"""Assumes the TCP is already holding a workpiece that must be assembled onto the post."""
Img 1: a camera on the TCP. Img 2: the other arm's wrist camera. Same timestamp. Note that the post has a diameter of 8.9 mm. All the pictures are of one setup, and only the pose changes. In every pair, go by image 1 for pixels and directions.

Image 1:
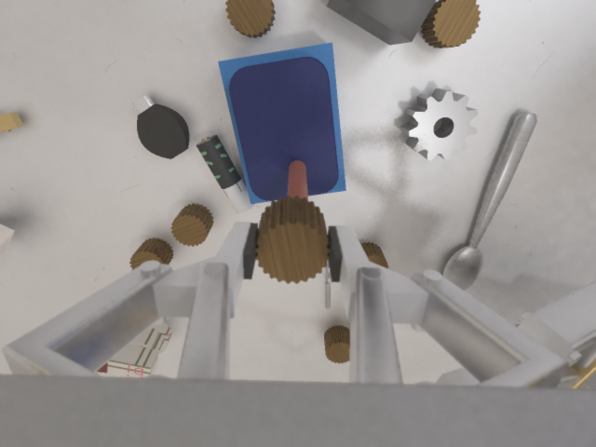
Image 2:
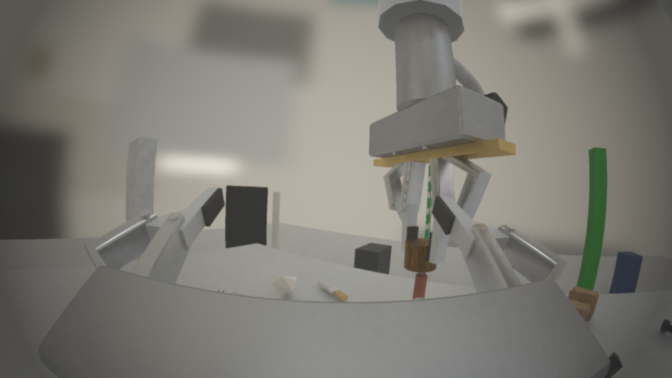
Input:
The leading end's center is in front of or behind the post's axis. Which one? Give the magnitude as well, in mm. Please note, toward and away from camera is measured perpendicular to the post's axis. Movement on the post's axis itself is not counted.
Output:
Behind, 0.8 mm
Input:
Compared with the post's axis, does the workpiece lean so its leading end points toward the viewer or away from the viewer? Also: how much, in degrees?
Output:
Toward, 4°
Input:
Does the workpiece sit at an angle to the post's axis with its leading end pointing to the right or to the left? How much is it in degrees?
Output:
Left, 1°
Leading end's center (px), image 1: (292, 224)
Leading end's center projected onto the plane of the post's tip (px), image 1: (292, 218)
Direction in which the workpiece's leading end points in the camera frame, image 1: [-0.02, -0.49, 0.87]
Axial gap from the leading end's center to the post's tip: 4.8 mm

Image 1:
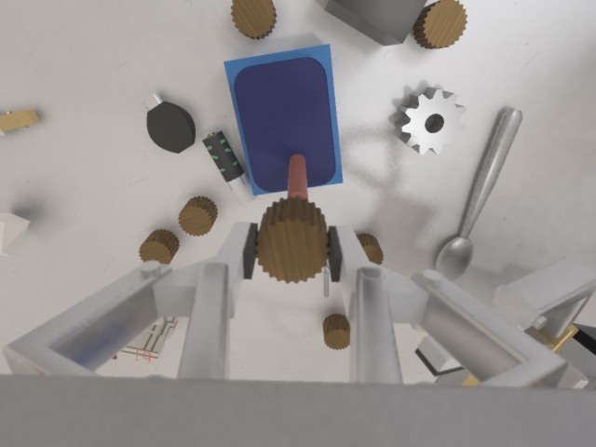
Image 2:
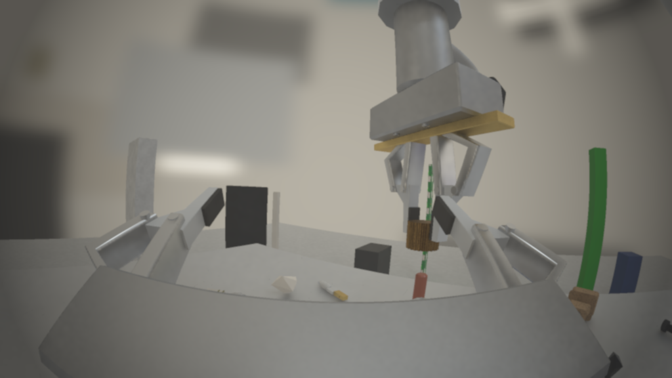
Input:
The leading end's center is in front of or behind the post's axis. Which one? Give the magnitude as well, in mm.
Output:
Behind, 1.2 mm
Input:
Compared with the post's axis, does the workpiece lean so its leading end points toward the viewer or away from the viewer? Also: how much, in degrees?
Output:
0°
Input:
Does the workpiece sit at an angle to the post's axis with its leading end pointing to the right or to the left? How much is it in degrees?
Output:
Right, 1°
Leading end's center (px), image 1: (293, 226)
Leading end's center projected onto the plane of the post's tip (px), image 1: (293, 205)
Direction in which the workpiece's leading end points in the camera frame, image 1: [0.01, -0.43, 0.90]
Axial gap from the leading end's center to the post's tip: 19.0 mm

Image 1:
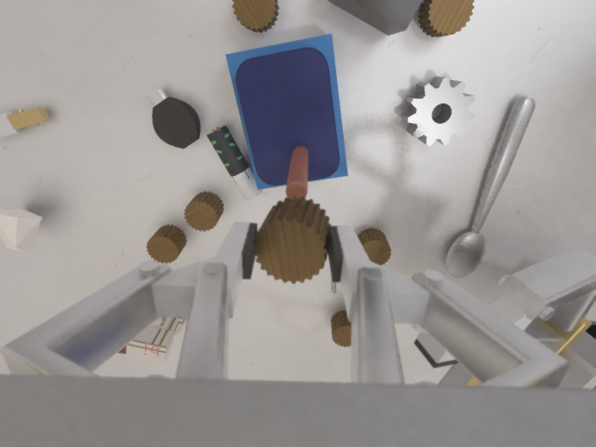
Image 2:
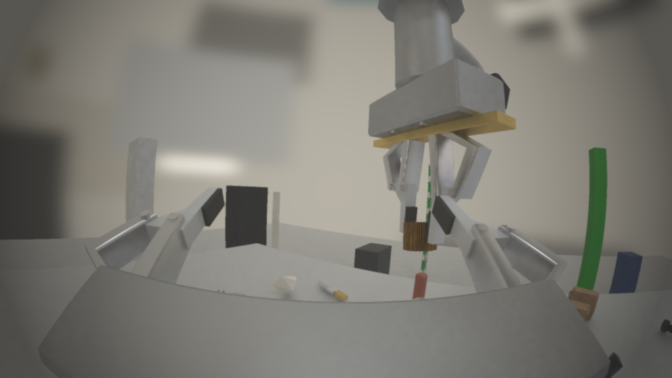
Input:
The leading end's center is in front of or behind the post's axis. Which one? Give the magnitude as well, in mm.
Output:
Behind, 5.6 mm
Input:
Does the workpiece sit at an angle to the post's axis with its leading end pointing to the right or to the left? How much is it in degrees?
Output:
Right, 7°
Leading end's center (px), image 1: (298, 226)
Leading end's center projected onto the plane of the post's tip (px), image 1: (299, 205)
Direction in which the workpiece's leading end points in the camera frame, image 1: [0.15, -0.42, 0.89]
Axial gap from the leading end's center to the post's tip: 19.0 mm

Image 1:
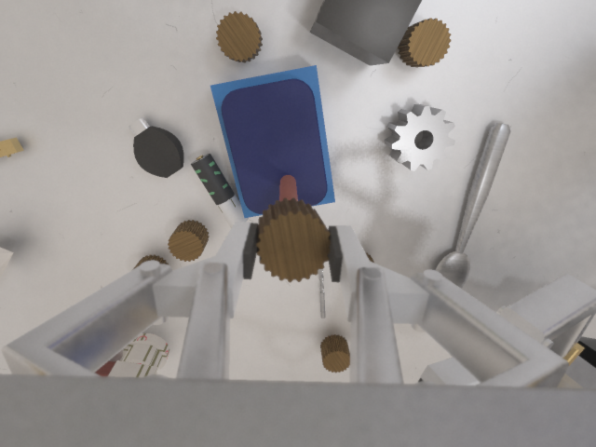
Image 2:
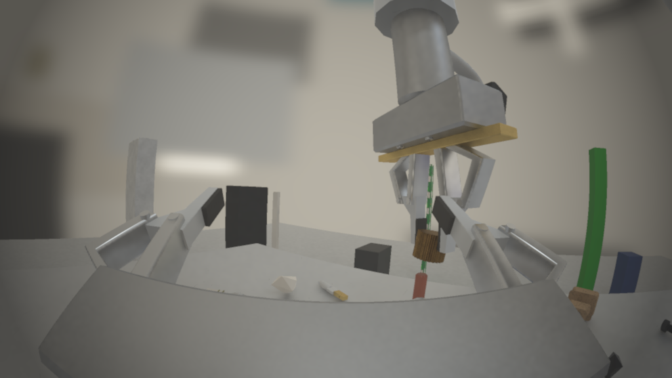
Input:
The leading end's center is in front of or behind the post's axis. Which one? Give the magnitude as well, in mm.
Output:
In front, 4.2 mm
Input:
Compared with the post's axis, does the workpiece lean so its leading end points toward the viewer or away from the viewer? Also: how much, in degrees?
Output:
Away, 6°
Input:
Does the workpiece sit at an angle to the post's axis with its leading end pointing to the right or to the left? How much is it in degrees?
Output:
Left, 5°
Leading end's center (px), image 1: (289, 229)
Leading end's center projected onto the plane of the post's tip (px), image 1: (289, 217)
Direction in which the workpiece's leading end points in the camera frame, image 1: [-0.11, -0.29, 0.95]
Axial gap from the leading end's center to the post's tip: 11.4 mm

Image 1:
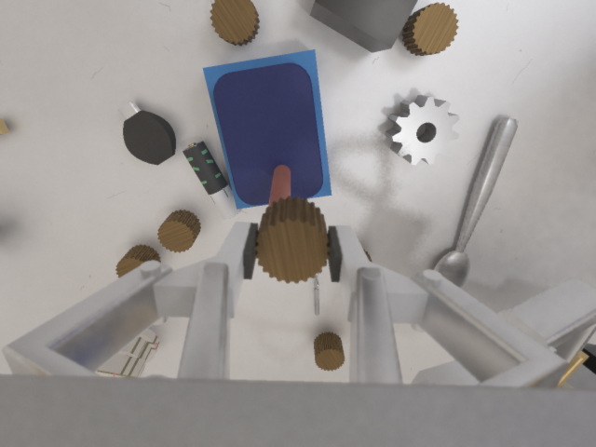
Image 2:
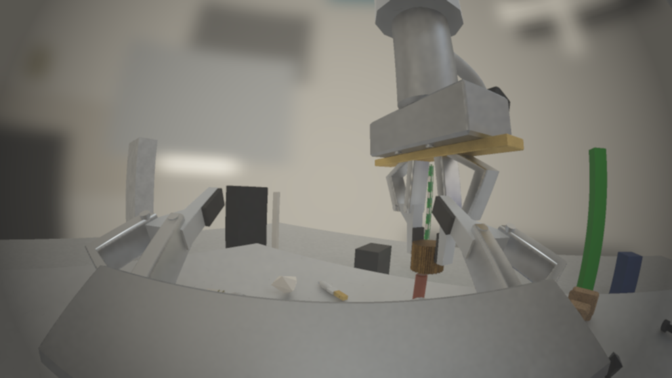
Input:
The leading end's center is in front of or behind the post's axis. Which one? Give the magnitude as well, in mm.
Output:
Behind, 0.6 mm
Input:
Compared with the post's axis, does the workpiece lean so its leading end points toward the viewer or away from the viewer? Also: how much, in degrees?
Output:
Toward, 2°
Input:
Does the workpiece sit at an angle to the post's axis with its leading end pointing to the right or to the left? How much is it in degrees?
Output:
Right, 1°
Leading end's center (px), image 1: (293, 225)
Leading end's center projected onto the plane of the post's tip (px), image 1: (292, 220)
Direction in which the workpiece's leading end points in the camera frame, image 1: [-0.01, -0.43, 0.90]
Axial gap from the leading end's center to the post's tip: 5.3 mm
